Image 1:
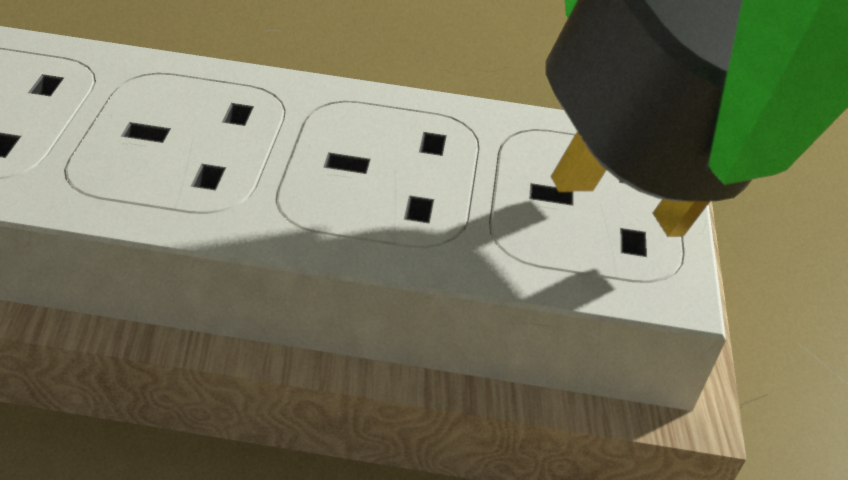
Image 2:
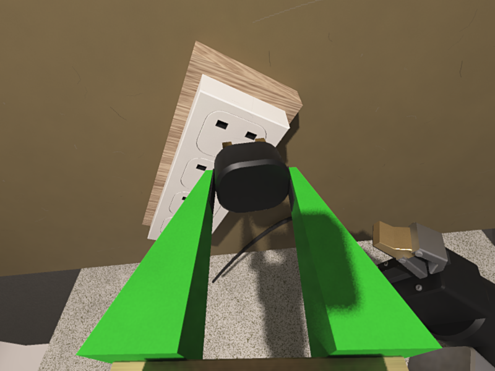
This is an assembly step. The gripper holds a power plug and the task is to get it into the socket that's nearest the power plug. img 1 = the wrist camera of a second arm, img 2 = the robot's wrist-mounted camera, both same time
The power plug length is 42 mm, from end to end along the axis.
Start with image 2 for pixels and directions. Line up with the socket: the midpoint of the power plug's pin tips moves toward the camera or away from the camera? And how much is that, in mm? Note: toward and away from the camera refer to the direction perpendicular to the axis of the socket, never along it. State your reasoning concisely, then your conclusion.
Image 2: leading end at (244, 155), socket at (231, 140)
Image 1: leading end at (602, 185), socket at (587, 199)
Let g be the gap along the axis, d the offset away from image 2's camera, and s the offset to the right in image 2
s ≈ 8.7 mm
In image 2 it looks 9.9 mm out along the axis: 0.61 g + 0.79 d - 0.03 s = 9.9
In image 1 it looks 3.3 mm out along the axis: 0.77 g - 0.37 d - 0.52 s = 3.3
Solving: g = 11.9 mm, d = 3.7 mm
So: Toward, 3.7 mm
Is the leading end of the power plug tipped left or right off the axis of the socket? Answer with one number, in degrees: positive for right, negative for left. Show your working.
Leading end at (244, 155)
30 mm back along its center line: (251, 178)
If it were straight, that would be at (246, 187)
The difference has a component of 4.9 px right
At about 1.66 px/mm, that's 4.9 / 1.66 = 3.0 mm
Its back end leans asin(3.0 / 30) = 6° that way, so its leading end points left
So: -6
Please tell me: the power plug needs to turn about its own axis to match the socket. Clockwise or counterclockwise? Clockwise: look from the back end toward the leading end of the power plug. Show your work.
Across its leading end, its midline runs from (223, 157) to (264, 152)
Matched to the socket, that would run from (225, 148) to (261, 161)
So it's rolled about 28° counterclockwise
So: Clockwise
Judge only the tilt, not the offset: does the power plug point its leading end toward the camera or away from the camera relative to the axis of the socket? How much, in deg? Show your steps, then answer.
Leading end at (244, 155)
30 mm back along its center line: (251, 178)
If it were straight, that would be at (246, 187)
The difference has a component of 7.7 px toward the camera
At about 1.12 px/mm, that's 7.7 / 1.12 = 6.9 mm
Its back end leans asin(6.9 / 30) = 13° that way, so its leading end points away from the camera
So: Away, 13°
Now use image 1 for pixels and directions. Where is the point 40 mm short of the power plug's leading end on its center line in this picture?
(711, 15)
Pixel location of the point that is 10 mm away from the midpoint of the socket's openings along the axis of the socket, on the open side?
(597, 162)
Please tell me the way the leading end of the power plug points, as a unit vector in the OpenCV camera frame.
[-0.33, 0.67, 0.67]
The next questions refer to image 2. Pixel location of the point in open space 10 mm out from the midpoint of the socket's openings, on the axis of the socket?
(231, 149)
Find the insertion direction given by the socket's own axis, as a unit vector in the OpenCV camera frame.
[-0.05, -0.75, 0.66]
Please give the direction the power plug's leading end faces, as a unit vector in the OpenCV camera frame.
[-0.15, -0.57, 0.81]
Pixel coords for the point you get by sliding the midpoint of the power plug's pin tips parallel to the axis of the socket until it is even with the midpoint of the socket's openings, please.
(243, 144)
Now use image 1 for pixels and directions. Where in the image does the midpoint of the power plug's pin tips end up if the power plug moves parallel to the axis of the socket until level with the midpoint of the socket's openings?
(589, 230)
